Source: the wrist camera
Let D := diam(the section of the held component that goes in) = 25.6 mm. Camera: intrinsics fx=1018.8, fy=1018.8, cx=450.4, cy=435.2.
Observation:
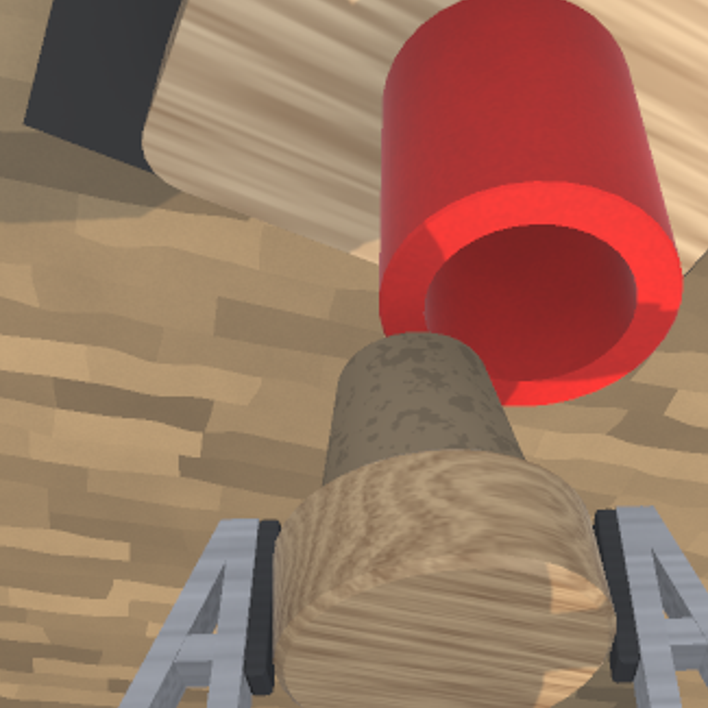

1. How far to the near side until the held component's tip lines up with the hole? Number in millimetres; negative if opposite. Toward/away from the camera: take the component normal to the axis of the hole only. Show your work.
Tip at [412, 388], hole at [530, 309]
Gap along the axis ≈ 2.1 mm
Pushed straight in, it lands at [412, 376]
Its miss has a component of 59.7 px to the far side
Scale that way ≈ 5.56 px/mm
Offset = 59.7 / 5.56 = 10.7 mm
So: 10.7
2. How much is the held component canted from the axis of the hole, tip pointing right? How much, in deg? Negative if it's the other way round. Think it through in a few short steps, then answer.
Tip at [412, 388]
30 mm back along its center line: [437, 580]
If it were straight, that would be at [415, 588]
The difference has a component of 23.4 px right
At about 9.03 px/mm, that's 23.4 / 9.03 = 2.6 mm
Its back end leans asin(2.6 / 30) = 5° that way, so its tip points left
So: -5
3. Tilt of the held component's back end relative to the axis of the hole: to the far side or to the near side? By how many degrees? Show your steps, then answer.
If it were straight, the held component would be seen about 48° from end-on
It's seen about 45° from end-on
Its back end leans 48 - 45 = 3° to the near side, so its tip points to the far side
So: near side, 3 degrees
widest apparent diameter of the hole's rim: 213 px
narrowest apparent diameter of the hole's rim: 155 px
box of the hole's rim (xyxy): [424, 224, 637, 381]
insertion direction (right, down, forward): [-0.03, -0.77, 0.64]
